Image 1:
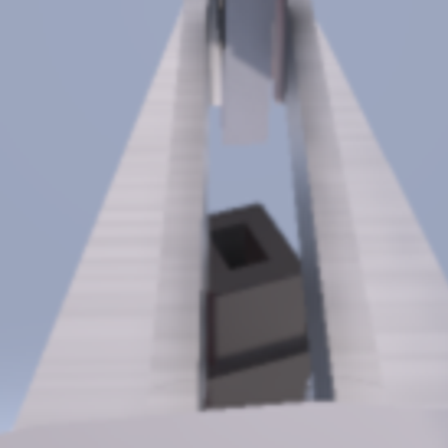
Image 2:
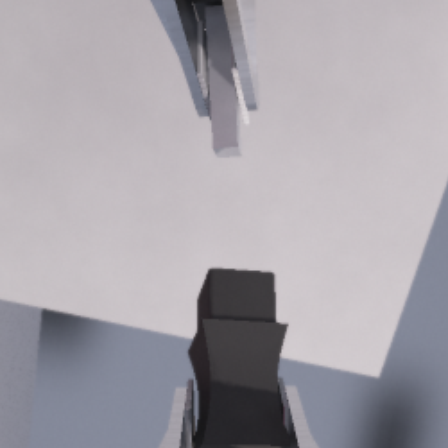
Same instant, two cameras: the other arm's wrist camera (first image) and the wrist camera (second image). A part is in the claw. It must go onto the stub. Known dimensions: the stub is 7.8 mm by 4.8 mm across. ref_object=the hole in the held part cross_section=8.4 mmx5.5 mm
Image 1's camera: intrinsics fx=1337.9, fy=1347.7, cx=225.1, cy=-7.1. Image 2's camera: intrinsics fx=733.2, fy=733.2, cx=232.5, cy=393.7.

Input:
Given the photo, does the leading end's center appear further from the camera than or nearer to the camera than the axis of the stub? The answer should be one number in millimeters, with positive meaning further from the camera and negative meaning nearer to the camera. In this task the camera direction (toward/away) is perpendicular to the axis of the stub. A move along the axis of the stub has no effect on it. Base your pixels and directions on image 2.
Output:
0
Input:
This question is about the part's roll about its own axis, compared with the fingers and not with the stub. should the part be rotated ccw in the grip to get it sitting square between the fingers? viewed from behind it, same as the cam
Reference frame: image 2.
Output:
yes
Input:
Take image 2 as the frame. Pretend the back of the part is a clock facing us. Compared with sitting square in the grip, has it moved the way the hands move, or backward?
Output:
It has moved the way the hands move, 11.0°.
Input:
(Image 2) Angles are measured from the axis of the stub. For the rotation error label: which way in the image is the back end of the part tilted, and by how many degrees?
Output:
Left, 1.9°
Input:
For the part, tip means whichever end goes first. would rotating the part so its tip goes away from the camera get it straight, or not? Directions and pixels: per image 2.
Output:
no
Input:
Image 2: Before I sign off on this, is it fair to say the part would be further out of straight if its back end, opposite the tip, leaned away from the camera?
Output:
No
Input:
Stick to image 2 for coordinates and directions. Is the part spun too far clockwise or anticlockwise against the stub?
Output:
clockwise
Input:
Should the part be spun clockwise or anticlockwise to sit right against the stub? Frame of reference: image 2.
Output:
anticlockwise
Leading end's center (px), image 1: (237, 245)
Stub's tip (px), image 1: (242, 116)
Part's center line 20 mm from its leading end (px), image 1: (238, 369)
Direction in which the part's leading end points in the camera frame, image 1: [-0.01, -0.89, -0.45]
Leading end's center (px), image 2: (234, 285)
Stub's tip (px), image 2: (227, 152)
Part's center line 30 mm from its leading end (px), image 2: (237, 434)
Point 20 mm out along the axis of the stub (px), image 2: (233, 256)
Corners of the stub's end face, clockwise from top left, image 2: (212, 148), (238, 146), (241, 156), (217, 158)
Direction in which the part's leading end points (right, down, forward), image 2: [-0.01, -0.96, 0.26]
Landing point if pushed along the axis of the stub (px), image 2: (227, 152)
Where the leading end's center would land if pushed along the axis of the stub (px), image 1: (242, 117)
